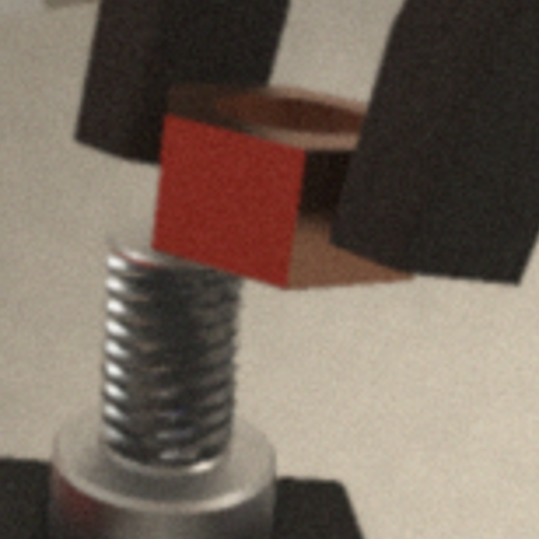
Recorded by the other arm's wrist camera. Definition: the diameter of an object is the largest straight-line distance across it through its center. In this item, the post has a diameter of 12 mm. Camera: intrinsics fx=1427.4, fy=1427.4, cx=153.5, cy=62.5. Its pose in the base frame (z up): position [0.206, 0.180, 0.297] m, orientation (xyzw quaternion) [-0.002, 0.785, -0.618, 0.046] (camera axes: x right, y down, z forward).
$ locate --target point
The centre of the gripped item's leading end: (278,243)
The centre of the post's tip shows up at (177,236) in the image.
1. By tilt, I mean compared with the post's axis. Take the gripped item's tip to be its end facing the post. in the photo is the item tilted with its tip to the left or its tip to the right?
left

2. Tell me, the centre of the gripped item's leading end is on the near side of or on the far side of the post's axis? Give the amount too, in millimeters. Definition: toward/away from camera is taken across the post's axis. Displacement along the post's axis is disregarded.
Near side, 8.6 mm

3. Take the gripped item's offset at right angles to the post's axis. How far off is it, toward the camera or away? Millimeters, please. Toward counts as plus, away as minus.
+8.6 mm

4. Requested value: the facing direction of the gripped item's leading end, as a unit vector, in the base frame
[0.18, 0.06, -0.98]

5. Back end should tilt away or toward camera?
toward

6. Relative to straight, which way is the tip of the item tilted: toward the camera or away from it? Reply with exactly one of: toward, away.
toward

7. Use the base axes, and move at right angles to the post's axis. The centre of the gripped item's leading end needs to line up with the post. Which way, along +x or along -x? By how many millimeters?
+x, 7.9 mm

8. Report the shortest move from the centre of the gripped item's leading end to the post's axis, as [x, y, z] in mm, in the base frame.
[7.9, -8.7, 0.9]

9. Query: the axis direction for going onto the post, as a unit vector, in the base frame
[0.12, 0.00, -0.99]

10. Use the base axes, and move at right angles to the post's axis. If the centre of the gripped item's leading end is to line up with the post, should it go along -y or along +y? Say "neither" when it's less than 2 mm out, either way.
-y
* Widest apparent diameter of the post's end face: 138 px
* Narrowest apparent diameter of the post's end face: 49 px
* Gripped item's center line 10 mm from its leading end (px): (295,116)
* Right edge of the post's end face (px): (246,242)
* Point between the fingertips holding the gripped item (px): (280,207)
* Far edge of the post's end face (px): (180,213)
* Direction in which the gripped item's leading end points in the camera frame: [-0.11, 0.98, 0.18]
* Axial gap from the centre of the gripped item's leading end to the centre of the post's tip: 3.2 mm
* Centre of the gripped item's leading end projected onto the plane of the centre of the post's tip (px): (275,283)
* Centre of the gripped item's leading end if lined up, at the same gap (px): (179,199)
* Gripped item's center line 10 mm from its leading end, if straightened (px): (287,117)
